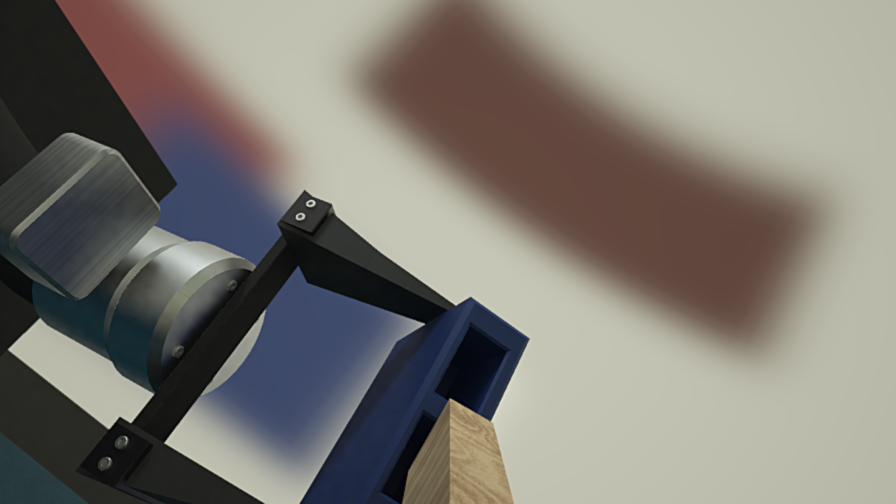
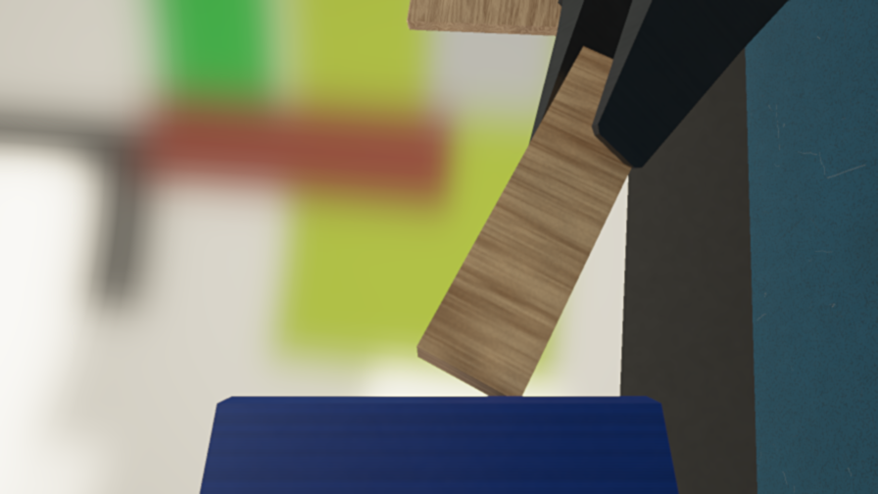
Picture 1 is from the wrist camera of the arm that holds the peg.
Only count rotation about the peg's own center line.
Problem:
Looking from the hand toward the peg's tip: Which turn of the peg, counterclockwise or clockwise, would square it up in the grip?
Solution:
Counterclockwise

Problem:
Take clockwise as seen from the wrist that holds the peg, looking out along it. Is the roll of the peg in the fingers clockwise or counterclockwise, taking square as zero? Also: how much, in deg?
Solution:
30° clockwise
